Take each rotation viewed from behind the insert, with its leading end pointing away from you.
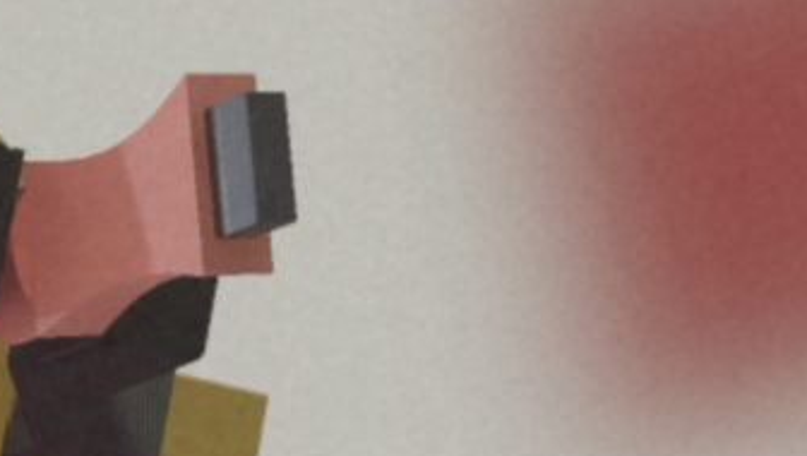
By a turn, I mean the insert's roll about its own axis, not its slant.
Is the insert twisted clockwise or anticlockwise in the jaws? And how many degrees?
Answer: 16 degrees clockwise

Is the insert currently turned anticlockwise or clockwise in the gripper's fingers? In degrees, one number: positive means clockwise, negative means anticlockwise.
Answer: 16
